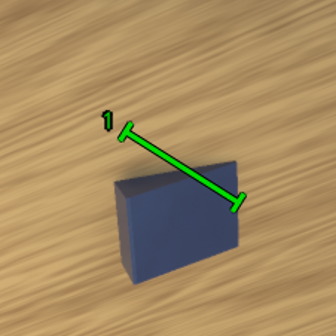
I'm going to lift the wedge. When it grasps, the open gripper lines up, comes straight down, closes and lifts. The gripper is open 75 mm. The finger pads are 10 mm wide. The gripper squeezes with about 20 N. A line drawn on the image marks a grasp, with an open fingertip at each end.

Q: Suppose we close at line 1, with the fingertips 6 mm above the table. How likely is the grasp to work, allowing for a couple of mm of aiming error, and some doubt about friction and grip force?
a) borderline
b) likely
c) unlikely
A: c
